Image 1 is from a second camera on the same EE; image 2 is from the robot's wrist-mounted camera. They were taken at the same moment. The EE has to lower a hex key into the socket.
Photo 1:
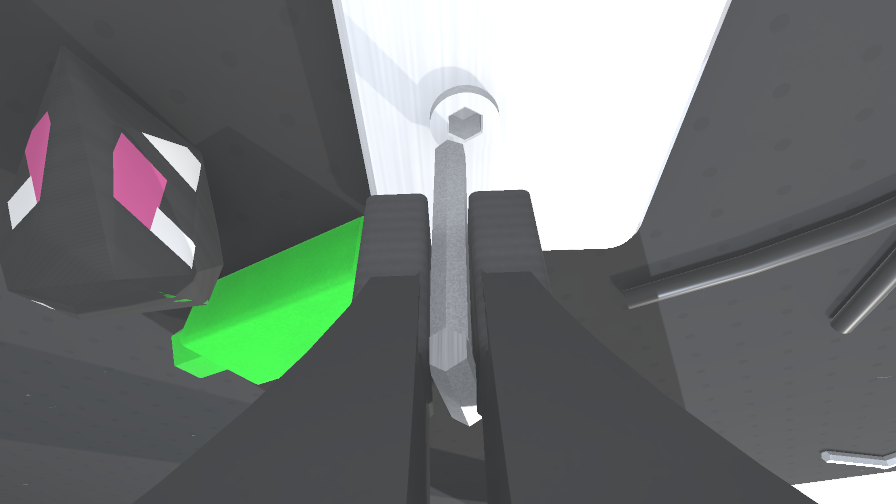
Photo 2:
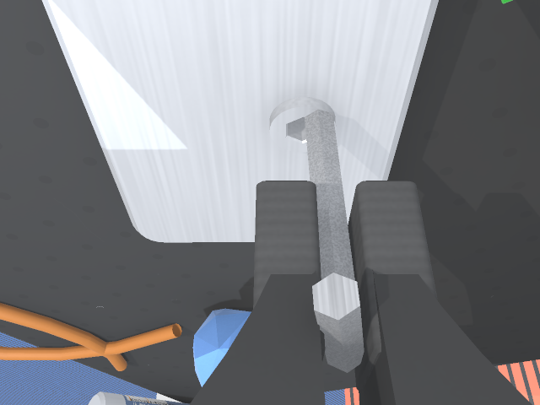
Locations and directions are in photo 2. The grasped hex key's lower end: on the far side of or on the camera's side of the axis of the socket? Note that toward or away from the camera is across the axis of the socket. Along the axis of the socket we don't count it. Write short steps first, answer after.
Photo 2: leading end at [319, 119], socket at [302, 130]
Photo 1: leading end at [450, 151], socket at [464, 125]
Let g be the gap along the axis, d the offset away from photo 2's camera, and s the offset to the right in photo 2
s ≈ 3.4 mm
In photo 2 it looks -1.9 mm out along the axis: 0.73 g + 0.68 d - 0.01 s = -1.9
In photo 1 it looks 4.7 mm out along the axis: 0.54 g - 0.84 d + 0.03 s = 4.7
Solving: g = 1.6 mm, d = -4.5 mm
Answer: camera's side
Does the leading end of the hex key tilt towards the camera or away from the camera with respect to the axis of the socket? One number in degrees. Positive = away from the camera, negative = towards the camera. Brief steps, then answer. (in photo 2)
If it were straight, the hex key would be seen about 46° from end-on
It's seen about 45° from end-on
Its tail end leans 46 - 45 = 1° towards the camera, so its leading end points away from the camera
Answer: +1
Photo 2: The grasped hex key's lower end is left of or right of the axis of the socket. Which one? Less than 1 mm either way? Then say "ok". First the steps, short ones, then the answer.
Leading end at [319, 119], socket at [302, 130]
Gap along the axis ≈ 1.6 mm
Pushed straight in, it lands at [318, 113]
Its miss has a component of 17.0 px right
Scale that way ≈ 5.05 px/mm
Offset = 17.0 / 5.05 = 3.4 mm
Answer: right
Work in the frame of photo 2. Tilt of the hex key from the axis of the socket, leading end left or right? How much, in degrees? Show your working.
Leading end at [319, 119]
30 mm back along its center line: [333, 253]
If it were straight, that would be at [329, 255]
The difference has a component of 4.5 px right
At about 6.26 px/mm, that's 4.5 / 6.26 = 0.7 mm
Its tail end leans asin(0.7 / 30) = 1° that way, so its leading end points left
Answer: 1° left
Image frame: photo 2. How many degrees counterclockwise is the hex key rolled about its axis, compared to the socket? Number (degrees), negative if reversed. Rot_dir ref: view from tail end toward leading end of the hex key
+10
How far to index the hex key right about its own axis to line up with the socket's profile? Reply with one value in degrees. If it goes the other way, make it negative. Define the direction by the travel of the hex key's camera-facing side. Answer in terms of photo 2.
+10
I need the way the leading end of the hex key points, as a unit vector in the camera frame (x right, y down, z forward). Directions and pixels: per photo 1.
[0.01, -0.76, 0.65]
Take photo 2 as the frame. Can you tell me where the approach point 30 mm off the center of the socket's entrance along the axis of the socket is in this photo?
[309, 261]
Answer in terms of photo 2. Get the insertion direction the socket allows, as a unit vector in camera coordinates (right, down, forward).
[-0.01, -0.82, 0.57]
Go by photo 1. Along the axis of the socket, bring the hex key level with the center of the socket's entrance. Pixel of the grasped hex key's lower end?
[450, 146]
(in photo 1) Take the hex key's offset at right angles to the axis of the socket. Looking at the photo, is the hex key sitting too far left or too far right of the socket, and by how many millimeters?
Too far left, 3.1 mm
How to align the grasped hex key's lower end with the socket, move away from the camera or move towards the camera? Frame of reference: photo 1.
towards
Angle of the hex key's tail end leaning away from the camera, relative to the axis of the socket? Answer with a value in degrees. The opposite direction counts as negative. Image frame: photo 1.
+1
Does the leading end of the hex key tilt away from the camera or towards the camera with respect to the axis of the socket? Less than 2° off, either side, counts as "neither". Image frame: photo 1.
neither
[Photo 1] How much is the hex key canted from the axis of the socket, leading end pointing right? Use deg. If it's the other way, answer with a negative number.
+1
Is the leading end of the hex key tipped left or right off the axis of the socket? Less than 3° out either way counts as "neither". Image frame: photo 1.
neither
